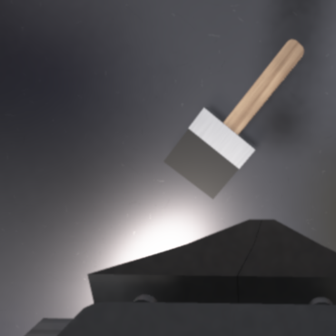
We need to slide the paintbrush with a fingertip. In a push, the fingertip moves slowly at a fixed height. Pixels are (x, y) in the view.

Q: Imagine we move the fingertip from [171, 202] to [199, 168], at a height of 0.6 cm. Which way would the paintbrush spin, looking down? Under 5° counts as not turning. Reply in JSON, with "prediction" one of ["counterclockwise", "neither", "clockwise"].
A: {"prediction": "neither"}
